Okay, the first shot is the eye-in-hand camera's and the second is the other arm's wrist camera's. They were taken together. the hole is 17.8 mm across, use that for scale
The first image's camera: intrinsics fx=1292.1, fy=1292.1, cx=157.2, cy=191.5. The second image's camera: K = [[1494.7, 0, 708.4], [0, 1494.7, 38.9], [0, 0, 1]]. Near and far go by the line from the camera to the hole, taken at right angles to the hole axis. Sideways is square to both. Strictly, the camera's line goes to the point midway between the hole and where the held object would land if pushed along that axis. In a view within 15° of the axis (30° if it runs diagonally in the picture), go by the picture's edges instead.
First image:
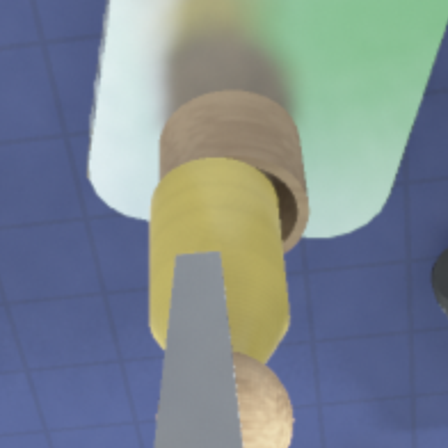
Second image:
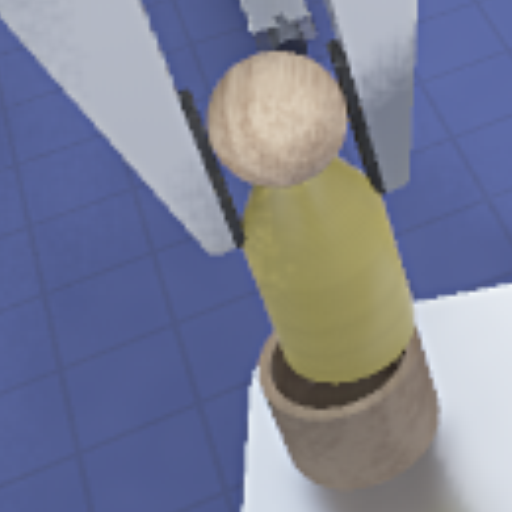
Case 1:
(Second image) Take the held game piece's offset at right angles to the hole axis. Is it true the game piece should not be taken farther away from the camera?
Yes
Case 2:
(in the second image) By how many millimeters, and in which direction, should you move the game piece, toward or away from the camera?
3 mm toward the camera
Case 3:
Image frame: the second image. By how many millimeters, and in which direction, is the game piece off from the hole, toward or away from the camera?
3 mm away from the camera
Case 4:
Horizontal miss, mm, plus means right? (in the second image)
2 mm
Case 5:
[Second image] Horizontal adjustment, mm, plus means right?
-2 mm
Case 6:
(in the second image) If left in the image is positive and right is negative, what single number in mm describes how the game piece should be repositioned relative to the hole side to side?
+2 mm
